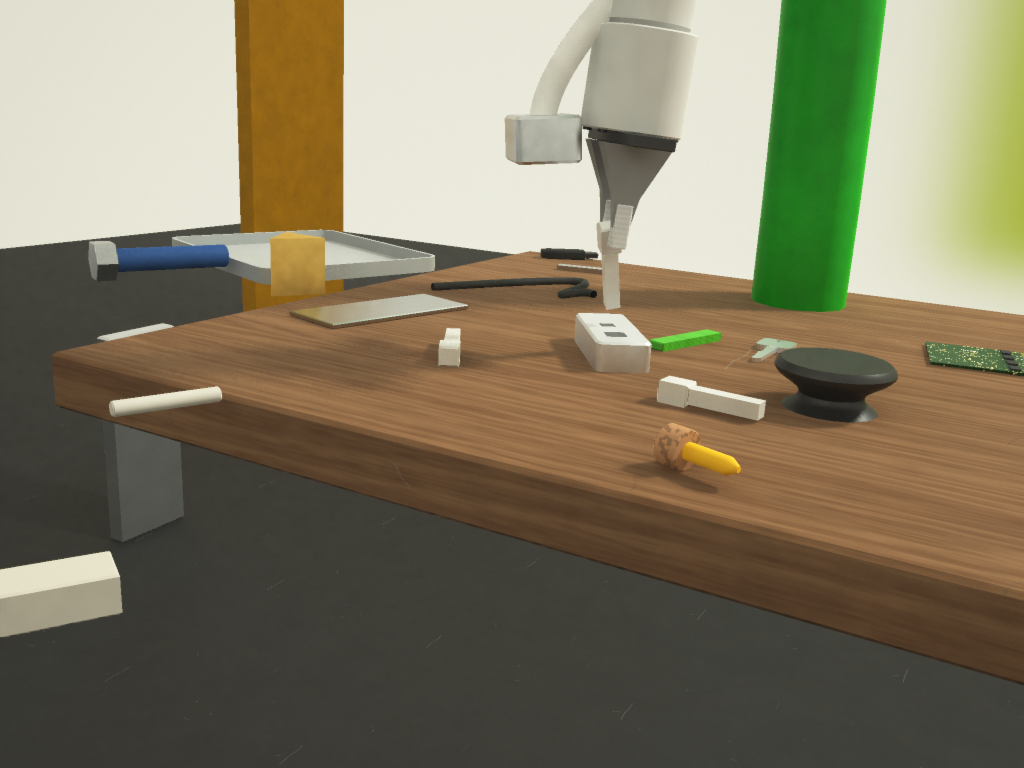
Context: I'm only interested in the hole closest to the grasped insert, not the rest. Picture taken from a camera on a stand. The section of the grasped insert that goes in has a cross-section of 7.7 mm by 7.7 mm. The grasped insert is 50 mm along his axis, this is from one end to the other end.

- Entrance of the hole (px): (607, 324)
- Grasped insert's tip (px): (611, 305)
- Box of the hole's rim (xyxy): [598, 323, 615, 326]
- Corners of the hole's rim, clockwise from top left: (598, 323), (613, 323), (615, 326), (601, 326)
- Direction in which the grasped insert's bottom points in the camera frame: [0.10, 0.80, 0.59]
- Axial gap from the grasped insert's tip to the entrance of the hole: 1.13 cm
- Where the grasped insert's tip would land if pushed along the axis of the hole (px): (610, 325)
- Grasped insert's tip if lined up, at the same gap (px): (608, 305)

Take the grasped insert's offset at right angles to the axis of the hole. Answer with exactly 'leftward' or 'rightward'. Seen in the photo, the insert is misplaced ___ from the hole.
rightward

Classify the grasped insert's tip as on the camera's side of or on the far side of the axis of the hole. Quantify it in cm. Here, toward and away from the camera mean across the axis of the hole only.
Can't tell exactly from this view: probably between 0.40 cm to the camera's side and 0.80 cm to the far side. A closer look or another angle would help.

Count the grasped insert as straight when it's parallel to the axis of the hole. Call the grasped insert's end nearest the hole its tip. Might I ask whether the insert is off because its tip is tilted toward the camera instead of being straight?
No

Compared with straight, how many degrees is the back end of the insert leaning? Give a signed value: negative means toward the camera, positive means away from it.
-21°

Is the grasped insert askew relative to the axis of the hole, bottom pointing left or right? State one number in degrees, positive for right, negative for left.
6

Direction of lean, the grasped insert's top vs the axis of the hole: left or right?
Left

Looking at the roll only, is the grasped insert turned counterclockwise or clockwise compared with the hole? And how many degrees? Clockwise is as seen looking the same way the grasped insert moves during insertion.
Can't tell exactly from this view: probably between 17° clockwise and 17° counterclockwise. I'd look again from closer, or from another side.
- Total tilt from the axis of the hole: 22°
